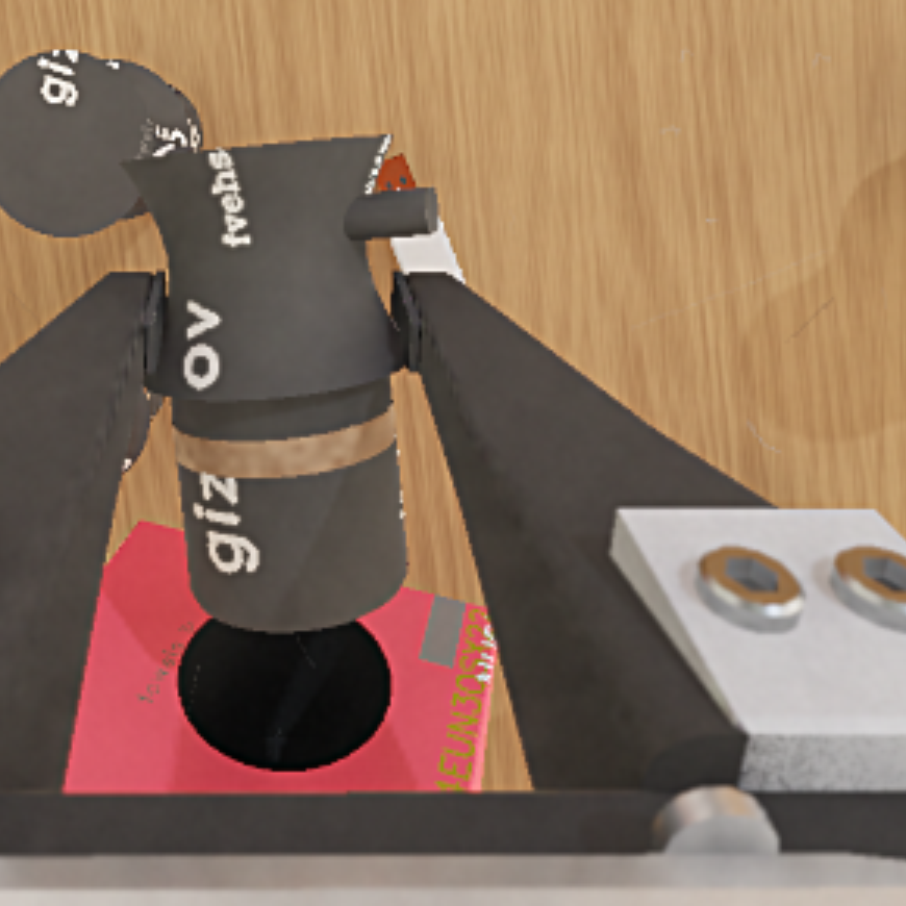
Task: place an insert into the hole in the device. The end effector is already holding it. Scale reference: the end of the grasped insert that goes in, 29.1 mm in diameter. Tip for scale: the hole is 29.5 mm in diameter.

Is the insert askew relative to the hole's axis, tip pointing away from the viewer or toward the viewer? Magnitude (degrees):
Toward, 17 degrees
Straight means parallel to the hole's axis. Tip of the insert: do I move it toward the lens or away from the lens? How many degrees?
Away from the lens, 17°
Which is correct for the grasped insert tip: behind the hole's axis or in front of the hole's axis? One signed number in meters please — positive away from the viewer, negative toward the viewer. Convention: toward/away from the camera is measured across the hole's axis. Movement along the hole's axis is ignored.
+0.0010
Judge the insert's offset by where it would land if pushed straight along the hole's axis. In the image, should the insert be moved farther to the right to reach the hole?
No
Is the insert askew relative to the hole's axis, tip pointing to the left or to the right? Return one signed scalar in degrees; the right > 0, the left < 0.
+7
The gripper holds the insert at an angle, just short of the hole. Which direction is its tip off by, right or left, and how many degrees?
Right, 7 degrees
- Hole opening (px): [284, 673]
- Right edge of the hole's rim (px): [391, 677]
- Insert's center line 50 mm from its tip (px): [262, 205]
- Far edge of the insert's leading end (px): [302, 537]
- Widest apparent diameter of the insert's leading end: 208 px
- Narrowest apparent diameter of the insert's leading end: 92 px
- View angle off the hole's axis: 43 degrees
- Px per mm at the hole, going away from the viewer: 5.9
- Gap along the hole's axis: 0.0152 m
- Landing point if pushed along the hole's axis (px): [297, 668]
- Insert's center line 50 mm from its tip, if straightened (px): [306, 228]
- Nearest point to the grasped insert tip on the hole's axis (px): [285, 584]
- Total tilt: 19 degrees
